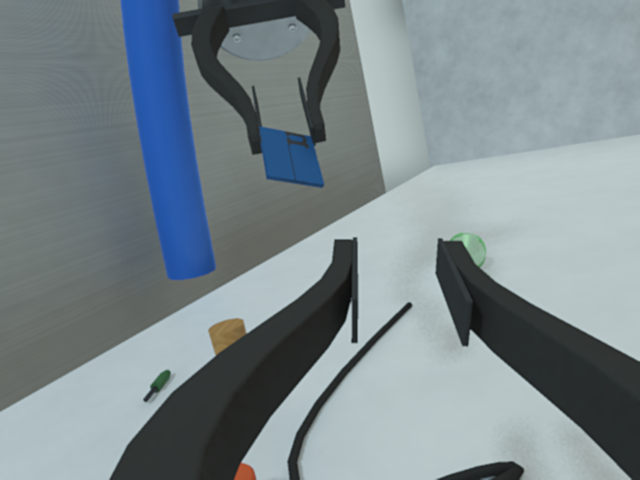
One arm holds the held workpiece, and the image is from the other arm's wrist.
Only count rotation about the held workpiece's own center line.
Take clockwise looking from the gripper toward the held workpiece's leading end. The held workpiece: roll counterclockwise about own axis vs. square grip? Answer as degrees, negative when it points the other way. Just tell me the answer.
+26
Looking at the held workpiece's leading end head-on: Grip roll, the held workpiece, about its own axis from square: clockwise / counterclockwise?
clockwise
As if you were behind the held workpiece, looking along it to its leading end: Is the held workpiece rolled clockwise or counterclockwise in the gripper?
counterclockwise
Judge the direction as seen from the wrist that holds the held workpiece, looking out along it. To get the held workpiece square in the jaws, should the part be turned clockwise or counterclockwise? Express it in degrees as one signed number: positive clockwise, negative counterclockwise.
+26
